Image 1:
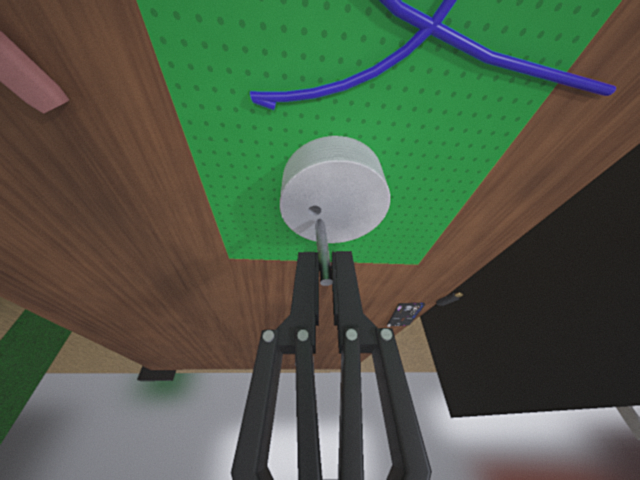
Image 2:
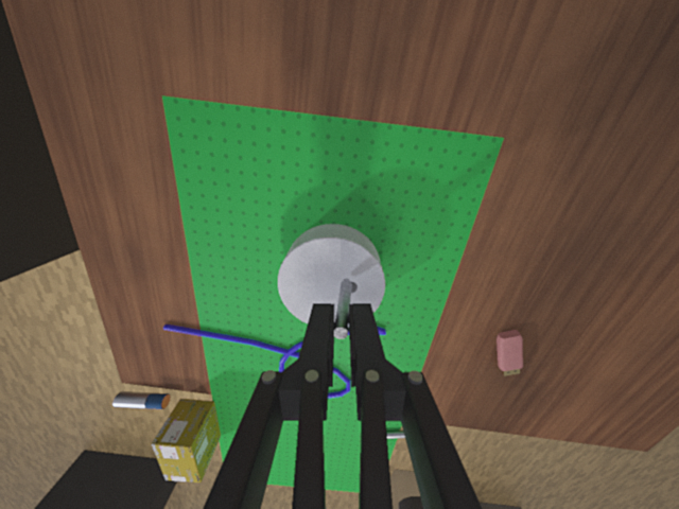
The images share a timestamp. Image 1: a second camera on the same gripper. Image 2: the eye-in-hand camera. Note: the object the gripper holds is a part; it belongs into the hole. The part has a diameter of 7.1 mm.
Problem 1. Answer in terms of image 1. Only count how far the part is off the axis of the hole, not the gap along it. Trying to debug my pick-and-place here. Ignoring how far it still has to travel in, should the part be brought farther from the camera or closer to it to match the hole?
Closer

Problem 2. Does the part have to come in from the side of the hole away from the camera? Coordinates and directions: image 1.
Yes

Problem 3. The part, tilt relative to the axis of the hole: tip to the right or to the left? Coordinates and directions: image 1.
left

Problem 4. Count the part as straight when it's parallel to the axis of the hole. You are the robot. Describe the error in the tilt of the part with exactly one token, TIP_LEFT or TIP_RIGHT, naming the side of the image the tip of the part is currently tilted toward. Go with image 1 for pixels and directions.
TIP_LEFT

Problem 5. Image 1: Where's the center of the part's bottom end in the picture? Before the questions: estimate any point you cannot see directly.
(319, 220)

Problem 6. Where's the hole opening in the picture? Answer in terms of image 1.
(314, 210)

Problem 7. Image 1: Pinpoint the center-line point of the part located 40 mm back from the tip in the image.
(325, 269)

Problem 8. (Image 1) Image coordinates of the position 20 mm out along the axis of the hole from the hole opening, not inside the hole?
(315, 232)

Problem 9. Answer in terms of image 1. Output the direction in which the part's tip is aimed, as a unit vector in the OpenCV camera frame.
[-0.08, -0.77, 0.64]

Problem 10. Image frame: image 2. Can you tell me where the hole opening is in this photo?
(350, 287)

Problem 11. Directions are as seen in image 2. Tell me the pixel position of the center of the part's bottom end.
(346, 281)

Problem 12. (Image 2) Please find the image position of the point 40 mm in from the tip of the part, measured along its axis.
(342, 321)

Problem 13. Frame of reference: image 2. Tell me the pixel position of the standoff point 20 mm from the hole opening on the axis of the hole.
(351, 305)

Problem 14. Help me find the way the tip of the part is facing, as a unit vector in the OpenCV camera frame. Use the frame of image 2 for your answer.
[0.08, -0.42, 0.90]

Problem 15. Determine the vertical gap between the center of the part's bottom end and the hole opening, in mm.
3 mm

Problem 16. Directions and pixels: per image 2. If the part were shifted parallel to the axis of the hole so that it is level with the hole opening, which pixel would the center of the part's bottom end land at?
(346, 278)

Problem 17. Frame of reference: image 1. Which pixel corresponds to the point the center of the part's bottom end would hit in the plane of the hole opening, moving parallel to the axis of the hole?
(319, 217)

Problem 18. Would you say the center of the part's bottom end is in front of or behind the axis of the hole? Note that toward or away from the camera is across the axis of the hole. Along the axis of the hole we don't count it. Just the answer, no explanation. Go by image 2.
in front
